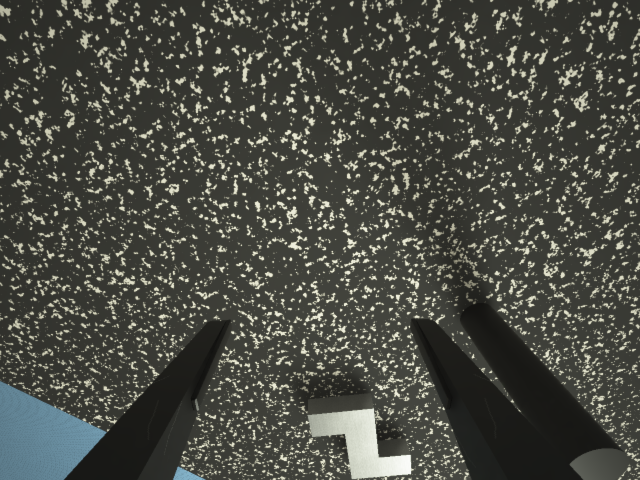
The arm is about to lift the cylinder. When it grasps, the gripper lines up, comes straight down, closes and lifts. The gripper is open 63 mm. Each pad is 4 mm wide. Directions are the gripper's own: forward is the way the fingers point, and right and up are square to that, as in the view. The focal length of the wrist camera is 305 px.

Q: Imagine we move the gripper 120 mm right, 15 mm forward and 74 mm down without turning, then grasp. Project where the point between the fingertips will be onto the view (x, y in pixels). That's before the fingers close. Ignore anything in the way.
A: (566, 428)

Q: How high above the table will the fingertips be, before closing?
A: 92 mm

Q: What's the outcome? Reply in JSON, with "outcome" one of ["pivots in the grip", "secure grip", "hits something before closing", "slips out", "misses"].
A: {"outcome": "secure grip"}

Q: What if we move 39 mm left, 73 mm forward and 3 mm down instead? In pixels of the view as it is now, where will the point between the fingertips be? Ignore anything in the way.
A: (253, 249)

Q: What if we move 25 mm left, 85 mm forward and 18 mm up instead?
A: (277, 208)

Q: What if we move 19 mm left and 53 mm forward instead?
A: (284, 259)

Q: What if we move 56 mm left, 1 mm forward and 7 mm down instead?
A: (166, 339)

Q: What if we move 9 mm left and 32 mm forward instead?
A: (300, 279)

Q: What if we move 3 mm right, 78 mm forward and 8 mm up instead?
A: (325, 228)

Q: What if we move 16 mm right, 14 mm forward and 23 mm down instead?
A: (358, 348)

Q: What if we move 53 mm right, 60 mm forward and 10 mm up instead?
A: (421, 235)
